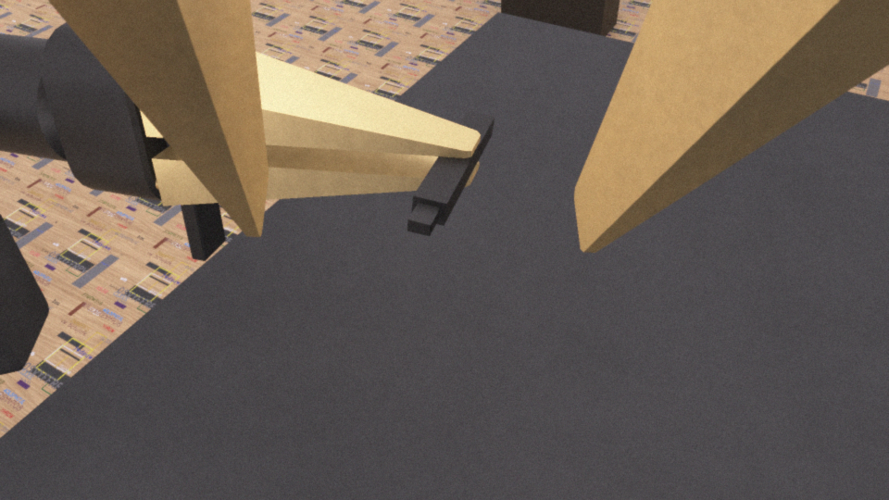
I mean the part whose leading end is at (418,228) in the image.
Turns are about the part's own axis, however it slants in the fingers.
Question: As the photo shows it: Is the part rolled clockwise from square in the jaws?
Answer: Yes

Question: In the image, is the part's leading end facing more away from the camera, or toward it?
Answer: Toward
